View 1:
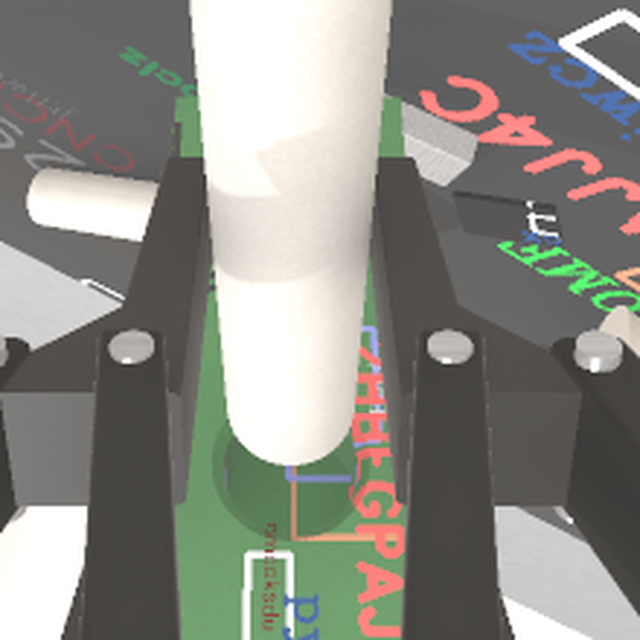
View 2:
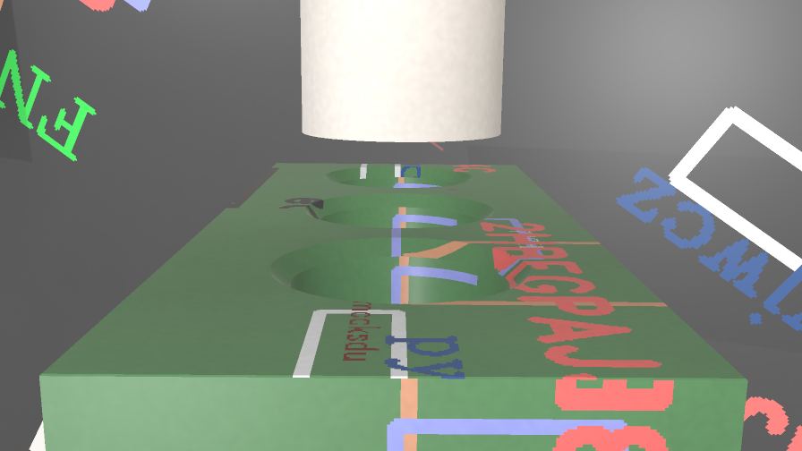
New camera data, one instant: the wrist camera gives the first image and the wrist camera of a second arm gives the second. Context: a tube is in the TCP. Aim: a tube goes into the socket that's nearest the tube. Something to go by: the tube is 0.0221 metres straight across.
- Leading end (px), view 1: (290, 403)
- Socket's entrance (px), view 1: (290, 461)
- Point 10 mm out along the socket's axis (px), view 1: (290, 437)
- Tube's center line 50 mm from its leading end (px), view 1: (290, 243)
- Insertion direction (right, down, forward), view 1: [0.00, 0.66, 0.75]
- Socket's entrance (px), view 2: (400, 265)
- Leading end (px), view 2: (401, 131)
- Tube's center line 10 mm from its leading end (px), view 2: (402, 40)
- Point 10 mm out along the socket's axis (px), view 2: (401, 175)
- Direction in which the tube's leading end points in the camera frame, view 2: [-0.01, 0.98, 0.20]
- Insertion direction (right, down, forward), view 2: [-0.01, 0.98, 0.20]
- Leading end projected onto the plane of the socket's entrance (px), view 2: (400, 256)
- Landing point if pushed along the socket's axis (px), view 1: (290, 439)
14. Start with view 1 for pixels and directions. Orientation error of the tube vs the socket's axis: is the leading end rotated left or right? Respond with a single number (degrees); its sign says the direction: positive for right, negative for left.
0
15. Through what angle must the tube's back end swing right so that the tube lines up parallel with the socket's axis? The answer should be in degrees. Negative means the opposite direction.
0
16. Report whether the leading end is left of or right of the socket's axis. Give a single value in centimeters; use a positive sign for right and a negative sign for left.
0.0
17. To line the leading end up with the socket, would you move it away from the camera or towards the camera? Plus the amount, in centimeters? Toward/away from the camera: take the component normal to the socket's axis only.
Towards, 0.4 cm
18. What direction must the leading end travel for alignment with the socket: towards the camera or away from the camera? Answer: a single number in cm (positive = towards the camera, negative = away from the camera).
0.4
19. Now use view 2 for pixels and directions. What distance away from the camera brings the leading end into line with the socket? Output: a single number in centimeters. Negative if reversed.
-0.4
